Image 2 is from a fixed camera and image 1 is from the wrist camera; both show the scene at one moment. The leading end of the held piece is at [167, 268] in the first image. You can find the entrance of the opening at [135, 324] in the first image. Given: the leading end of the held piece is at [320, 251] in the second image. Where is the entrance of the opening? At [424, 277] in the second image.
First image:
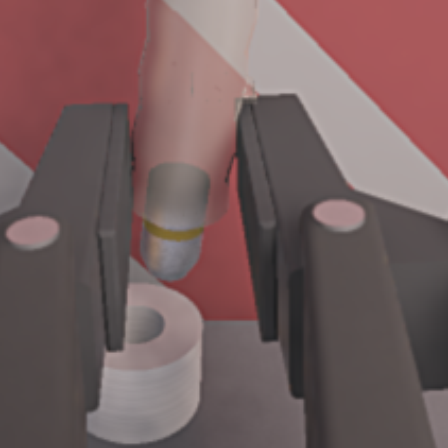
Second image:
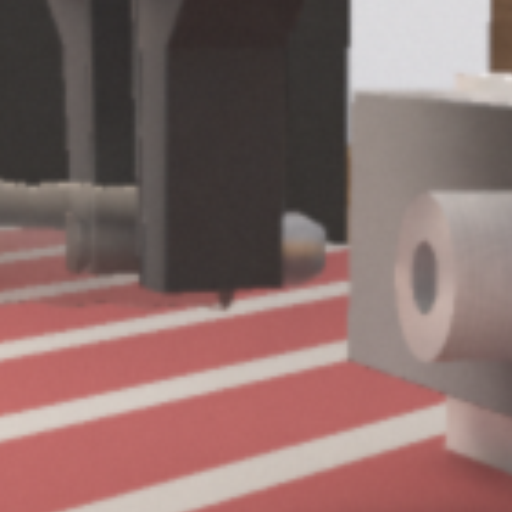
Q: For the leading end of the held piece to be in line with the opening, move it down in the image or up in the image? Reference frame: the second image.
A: Down

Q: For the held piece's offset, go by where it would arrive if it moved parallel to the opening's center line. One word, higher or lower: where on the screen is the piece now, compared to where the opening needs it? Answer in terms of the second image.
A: higher

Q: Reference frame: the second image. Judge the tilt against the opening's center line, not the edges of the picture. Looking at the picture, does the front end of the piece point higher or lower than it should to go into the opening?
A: lower

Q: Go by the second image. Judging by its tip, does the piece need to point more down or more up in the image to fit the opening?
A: up

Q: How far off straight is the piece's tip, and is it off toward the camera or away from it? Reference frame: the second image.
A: 4.8°, toward the camera

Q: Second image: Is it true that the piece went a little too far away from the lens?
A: Yes

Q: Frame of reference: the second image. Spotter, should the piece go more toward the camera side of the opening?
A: Yes
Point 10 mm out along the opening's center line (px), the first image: [136, 261]
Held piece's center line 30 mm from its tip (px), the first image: [195, 60]
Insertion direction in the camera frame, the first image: [-0.04, 0.95, 0.30]
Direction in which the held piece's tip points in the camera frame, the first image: [-0.13, 0.94, 0.32]
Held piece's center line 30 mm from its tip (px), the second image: [52, 244]
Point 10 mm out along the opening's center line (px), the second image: [339, 279]
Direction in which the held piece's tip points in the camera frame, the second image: [0.97, -0.02, 0.24]
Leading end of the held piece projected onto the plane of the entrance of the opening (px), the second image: [412, 249]
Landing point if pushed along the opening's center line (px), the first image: [165, 337]

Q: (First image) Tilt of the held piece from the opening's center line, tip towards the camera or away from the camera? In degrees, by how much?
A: Away, 1.7°

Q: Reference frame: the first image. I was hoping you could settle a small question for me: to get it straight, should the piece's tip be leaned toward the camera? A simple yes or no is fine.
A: Yes
